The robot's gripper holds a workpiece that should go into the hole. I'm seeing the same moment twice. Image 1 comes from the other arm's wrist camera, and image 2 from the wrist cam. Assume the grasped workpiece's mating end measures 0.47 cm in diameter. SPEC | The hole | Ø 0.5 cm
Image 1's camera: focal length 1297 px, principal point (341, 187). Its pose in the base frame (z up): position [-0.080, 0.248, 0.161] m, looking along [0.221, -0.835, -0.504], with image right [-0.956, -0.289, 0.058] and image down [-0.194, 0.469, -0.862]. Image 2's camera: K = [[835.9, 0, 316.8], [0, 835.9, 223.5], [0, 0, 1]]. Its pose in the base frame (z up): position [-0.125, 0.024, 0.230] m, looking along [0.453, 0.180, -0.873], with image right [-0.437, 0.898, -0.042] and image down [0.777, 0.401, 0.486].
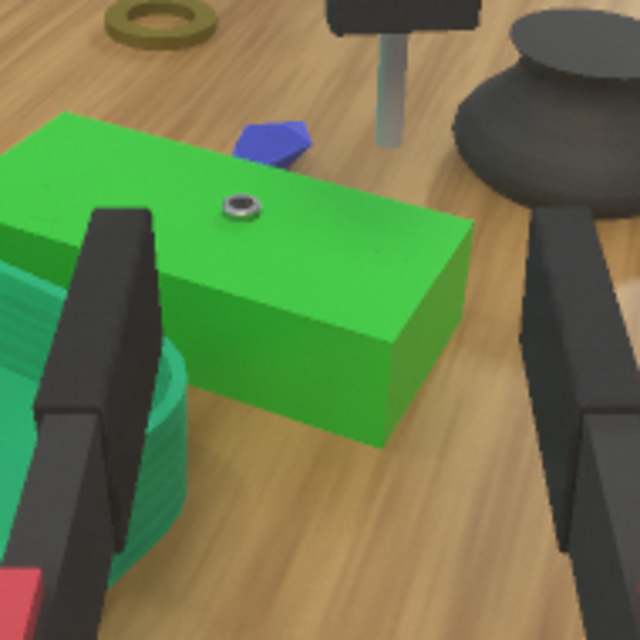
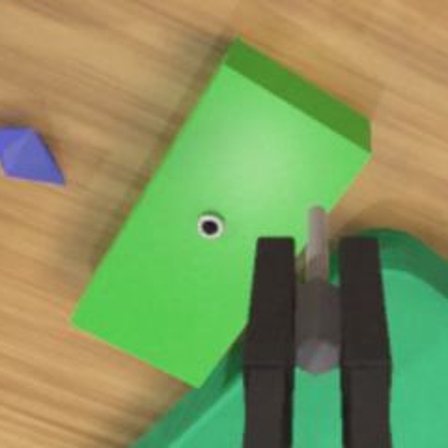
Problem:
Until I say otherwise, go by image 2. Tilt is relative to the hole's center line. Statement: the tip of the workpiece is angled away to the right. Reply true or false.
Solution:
false
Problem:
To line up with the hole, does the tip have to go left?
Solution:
yes
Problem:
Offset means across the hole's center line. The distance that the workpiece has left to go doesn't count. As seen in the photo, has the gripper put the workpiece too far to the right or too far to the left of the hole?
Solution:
It has put it too far to the right.
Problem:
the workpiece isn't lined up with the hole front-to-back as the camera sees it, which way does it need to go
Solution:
back, away from the camera
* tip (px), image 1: (388, 141)
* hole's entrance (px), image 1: (241, 202)
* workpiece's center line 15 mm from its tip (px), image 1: (392, 63)
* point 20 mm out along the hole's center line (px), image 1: (243, 113)
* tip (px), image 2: (317, 213)
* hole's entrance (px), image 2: (209, 227)
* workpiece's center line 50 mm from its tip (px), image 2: (317, 352)
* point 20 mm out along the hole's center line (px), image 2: (198, 265)
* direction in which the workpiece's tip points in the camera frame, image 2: [0.00, -0.52, 0.85]
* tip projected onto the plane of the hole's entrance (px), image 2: (322, 159)
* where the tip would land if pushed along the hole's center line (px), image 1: (375, 288)
